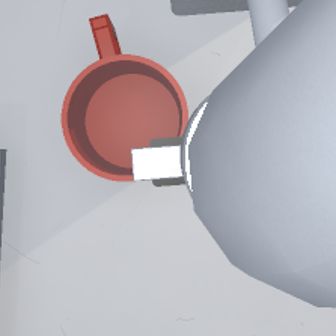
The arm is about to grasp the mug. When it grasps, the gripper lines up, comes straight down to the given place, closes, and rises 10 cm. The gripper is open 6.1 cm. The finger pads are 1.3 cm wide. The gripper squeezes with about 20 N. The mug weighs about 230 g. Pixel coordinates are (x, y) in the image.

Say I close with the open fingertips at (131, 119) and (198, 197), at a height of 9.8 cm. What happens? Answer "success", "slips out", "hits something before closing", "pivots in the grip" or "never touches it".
success
